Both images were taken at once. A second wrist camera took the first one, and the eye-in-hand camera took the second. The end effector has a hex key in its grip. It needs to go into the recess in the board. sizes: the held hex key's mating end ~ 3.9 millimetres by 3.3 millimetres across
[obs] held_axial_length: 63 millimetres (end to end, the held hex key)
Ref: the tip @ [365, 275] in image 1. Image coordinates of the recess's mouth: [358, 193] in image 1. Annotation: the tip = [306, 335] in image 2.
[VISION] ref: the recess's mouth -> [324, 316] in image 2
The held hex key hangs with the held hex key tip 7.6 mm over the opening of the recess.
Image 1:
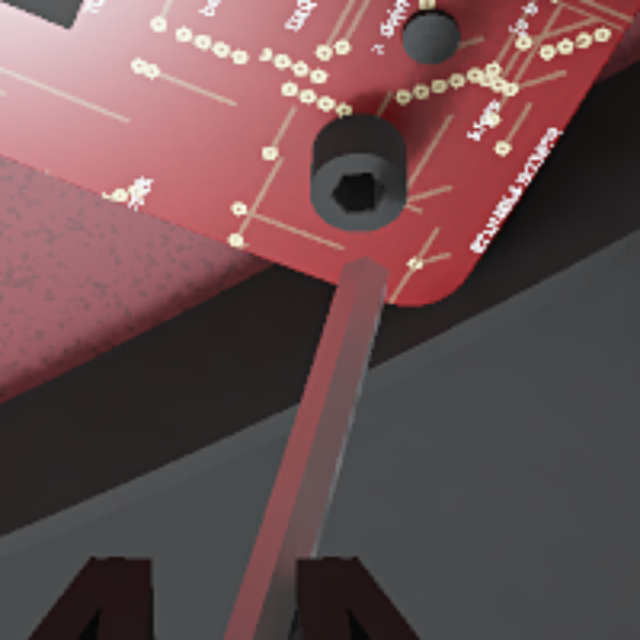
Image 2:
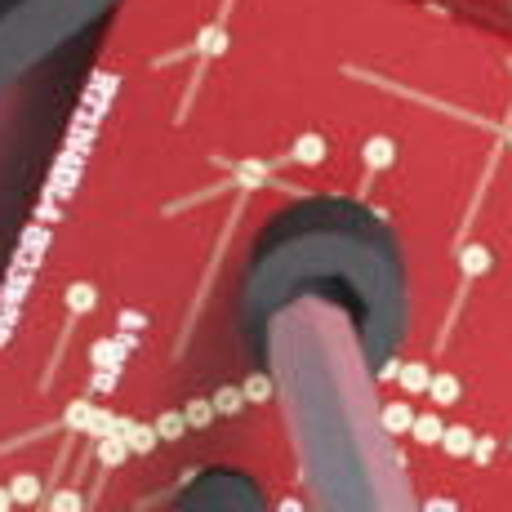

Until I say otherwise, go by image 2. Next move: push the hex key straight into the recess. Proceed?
Not yet. Tilt the hex key's back end 9 degrees to the left and 4 degrees toward the viewer, pivoting on its tip. Twist it 23 degrees clockwise, as seen from its back end. Move the hex key 0.7 mm to the right and 2.0 mm away from the viewer. Then guide it straight in.
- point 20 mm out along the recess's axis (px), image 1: [356, 367]
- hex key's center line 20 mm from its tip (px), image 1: [316, 448]
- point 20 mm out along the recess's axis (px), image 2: [321, 509]
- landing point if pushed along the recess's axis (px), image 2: [308, 272]
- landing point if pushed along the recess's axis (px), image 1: [366, 214]
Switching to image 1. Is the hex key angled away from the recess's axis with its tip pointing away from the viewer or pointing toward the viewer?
away
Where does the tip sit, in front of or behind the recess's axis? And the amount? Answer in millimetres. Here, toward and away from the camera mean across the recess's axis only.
2.1 mm behind
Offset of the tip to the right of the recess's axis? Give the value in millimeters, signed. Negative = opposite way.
+0.6
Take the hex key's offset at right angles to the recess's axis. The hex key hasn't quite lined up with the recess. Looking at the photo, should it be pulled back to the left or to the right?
It should be pulled back to the left.
